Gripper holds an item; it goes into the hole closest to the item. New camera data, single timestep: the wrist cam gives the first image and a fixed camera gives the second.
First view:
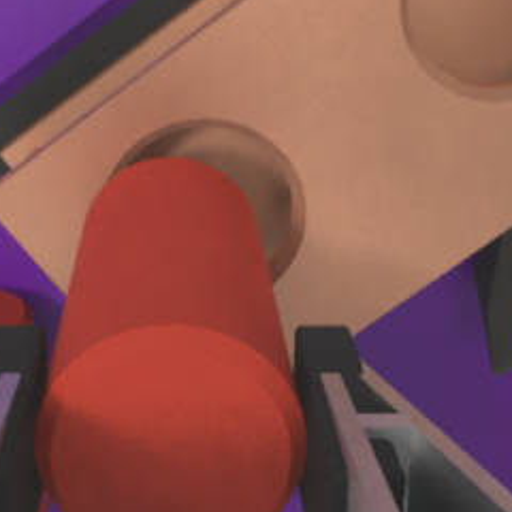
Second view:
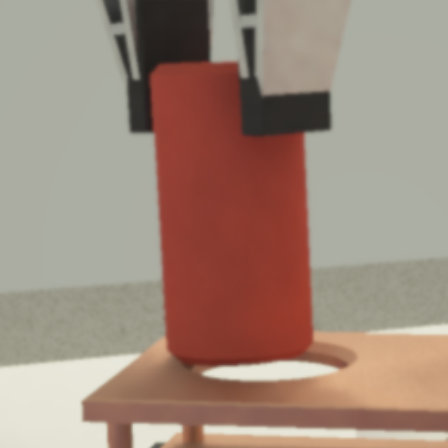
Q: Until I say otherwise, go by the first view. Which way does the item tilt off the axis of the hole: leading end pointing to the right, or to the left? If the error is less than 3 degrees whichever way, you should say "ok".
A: ok
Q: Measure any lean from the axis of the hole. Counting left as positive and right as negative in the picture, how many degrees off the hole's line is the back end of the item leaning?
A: 2°
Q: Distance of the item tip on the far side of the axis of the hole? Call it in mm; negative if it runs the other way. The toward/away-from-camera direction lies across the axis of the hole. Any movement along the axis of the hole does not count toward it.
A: 2.3
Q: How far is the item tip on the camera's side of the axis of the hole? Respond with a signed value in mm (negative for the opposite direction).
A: -2.3
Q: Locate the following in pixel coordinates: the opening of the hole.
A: (203, 218)
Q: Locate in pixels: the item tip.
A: (170, 236)
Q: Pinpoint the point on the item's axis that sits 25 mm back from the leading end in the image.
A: (170, 304)
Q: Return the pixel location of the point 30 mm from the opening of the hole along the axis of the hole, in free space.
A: (218, 299)
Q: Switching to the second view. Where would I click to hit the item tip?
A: (240, 353)
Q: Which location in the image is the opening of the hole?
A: (270, 358)
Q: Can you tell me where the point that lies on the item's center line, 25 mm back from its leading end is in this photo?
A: (234, 235)
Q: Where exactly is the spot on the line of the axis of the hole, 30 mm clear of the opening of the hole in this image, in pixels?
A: (266, 216)
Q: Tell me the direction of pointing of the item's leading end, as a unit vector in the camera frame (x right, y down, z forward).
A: [0.04, 0.99, 0.15]
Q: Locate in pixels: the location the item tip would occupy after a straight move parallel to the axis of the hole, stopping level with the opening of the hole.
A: (240, 356)
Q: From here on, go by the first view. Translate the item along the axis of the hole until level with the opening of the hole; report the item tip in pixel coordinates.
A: (170, 234)
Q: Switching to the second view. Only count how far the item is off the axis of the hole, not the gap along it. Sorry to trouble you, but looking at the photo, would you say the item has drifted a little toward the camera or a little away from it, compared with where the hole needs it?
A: away
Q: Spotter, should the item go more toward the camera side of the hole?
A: Yes
